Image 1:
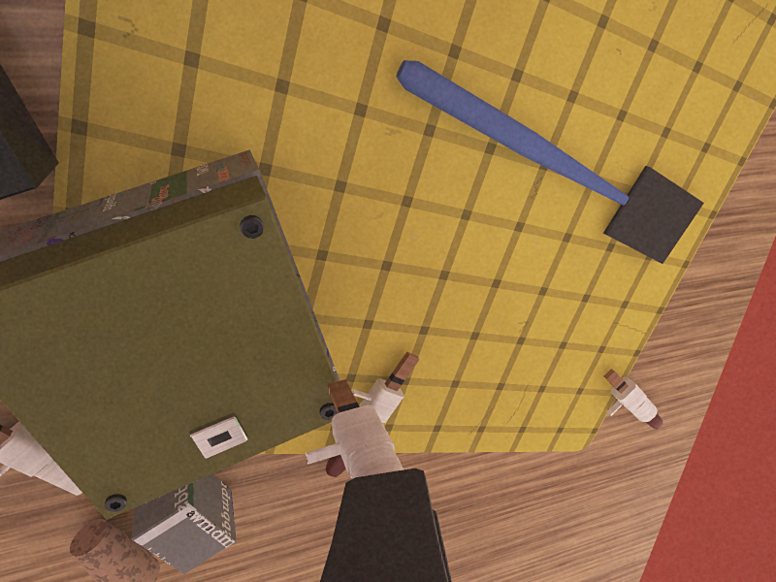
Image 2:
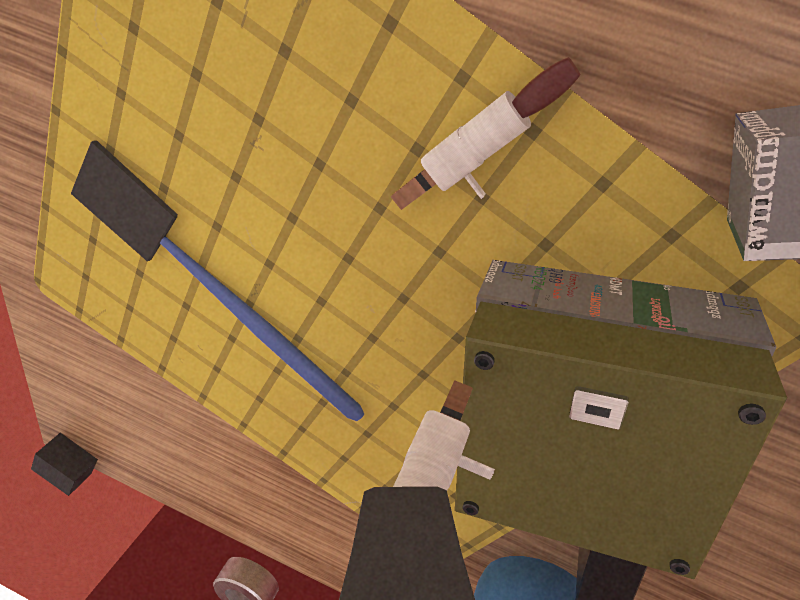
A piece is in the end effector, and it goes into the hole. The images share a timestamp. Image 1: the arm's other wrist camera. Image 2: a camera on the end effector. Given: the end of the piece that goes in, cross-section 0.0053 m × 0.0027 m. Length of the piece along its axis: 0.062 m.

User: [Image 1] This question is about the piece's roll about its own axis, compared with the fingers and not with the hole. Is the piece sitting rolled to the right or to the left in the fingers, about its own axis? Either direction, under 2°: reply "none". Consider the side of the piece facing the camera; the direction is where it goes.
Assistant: Right

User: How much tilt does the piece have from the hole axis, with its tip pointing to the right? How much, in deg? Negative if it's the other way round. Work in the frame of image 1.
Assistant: -1

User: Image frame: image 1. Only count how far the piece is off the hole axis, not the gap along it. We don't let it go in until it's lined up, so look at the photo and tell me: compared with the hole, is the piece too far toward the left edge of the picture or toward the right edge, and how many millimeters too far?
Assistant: Toward the right edge, 33.9 mm

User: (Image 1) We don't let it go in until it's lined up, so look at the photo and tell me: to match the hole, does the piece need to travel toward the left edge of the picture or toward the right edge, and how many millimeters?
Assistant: Toward the left edge, 33.9 mm

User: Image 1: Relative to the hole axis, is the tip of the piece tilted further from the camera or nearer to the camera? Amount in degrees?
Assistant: 0°

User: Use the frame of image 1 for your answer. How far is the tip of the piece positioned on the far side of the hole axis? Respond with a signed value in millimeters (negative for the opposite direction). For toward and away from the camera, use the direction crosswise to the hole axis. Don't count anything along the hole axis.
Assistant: -7.2

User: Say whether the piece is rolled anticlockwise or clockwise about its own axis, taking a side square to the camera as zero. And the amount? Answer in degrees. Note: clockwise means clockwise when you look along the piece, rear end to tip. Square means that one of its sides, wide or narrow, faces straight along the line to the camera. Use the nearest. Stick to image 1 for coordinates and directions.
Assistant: 15° clockwise
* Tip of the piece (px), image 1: (337, 385)
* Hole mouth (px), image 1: (219, 438)
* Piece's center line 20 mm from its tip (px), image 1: (358, 432)
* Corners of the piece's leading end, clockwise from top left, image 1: (327, 383), (345, 379), (346, 386), (328, 391)
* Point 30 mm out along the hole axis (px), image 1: (227, 530)
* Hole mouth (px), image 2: (597, 411)
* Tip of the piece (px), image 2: (462, 387)
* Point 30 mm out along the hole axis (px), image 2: (592, 509)
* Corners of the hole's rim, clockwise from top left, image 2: (586, 403), (611, 409), (608, 418), (584, 413)
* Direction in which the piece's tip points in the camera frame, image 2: [0.35, -0.51, 0.79]
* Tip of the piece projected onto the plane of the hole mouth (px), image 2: (462, 386)
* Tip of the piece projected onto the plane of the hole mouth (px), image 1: (336, 384)
